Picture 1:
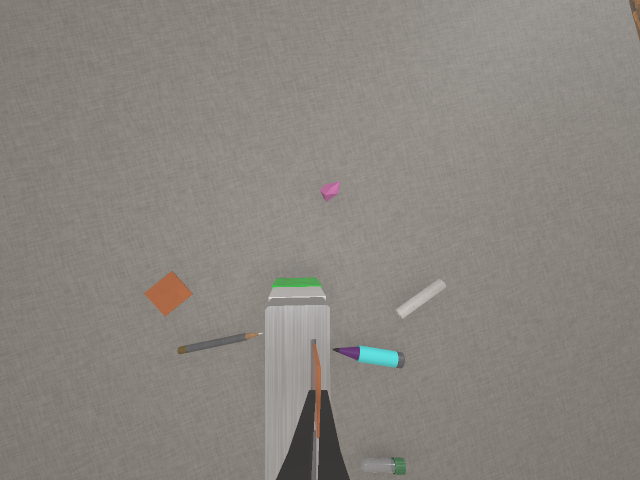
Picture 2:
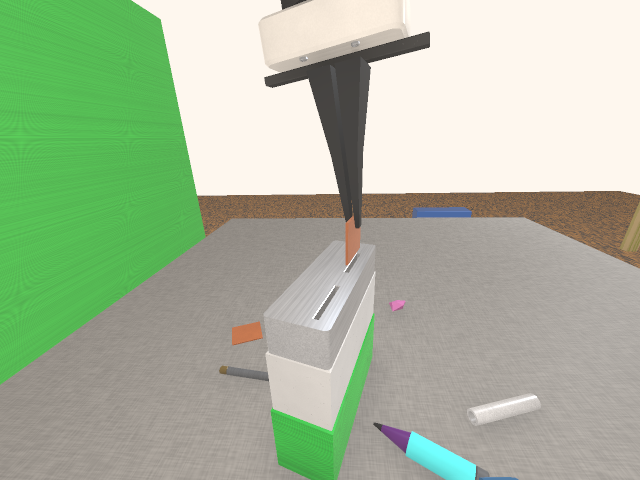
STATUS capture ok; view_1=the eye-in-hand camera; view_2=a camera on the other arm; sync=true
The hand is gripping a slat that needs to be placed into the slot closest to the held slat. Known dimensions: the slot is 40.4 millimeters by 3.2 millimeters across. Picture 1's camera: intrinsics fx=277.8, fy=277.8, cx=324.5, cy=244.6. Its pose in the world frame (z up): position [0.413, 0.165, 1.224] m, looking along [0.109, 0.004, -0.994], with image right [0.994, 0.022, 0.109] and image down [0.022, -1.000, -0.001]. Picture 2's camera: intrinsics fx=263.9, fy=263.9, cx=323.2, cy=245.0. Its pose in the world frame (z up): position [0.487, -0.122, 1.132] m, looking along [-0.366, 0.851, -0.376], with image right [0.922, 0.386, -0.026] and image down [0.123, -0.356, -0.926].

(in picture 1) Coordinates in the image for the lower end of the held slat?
[314, 372]
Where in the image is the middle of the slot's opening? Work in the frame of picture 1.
[313, 369]
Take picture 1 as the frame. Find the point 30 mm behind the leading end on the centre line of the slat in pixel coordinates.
[317, 397]
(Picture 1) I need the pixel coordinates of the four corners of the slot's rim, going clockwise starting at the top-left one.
[311, 340], [315, 339], [315, 398], [311, 398]
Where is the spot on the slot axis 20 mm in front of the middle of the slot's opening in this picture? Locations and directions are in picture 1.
[315, 383]
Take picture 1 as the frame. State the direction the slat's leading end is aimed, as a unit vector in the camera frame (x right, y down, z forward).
[-0.11, 0.00, 0.99]
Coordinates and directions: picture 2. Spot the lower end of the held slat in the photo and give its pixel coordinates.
[353, 255]
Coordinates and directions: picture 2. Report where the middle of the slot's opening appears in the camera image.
[353, 261]
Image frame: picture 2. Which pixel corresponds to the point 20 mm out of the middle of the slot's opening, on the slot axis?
[353, 240]
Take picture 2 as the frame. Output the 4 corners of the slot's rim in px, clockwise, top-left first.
[357, 252], [360, 253], [348, 272], [344, 271]
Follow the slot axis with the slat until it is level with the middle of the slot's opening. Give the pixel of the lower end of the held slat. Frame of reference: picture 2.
[353, 261]
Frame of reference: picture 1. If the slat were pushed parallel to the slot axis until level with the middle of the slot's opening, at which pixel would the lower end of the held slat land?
[313, 369]
